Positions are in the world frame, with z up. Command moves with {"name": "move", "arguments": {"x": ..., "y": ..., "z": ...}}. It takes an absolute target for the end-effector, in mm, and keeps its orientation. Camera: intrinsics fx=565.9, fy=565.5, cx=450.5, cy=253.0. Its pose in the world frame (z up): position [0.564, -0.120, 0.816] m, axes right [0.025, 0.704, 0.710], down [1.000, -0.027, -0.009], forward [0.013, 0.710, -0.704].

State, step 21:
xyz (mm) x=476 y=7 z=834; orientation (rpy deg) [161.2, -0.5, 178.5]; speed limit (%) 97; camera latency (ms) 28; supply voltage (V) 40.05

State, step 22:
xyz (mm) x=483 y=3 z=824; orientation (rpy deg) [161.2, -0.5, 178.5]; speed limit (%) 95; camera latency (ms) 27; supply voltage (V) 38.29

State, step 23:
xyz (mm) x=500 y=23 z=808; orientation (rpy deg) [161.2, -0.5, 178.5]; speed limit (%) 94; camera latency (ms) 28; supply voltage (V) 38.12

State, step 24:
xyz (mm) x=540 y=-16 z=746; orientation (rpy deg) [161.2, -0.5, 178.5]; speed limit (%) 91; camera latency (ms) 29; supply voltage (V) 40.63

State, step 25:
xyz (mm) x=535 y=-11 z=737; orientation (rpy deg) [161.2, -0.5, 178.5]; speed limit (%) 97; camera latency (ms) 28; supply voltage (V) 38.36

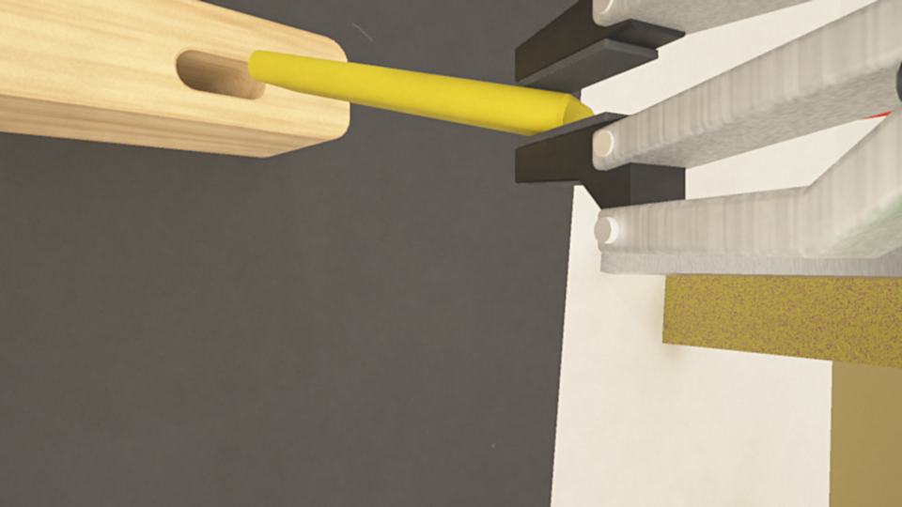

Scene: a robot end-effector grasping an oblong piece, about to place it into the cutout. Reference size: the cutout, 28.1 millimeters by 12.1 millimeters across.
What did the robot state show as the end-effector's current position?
x=535 y=-11 z=737

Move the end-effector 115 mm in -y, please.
{"name": "move", "arguments": {"x": 535, "y": -126, "z": 737}}

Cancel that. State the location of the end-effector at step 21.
x=476 y=7 z=834
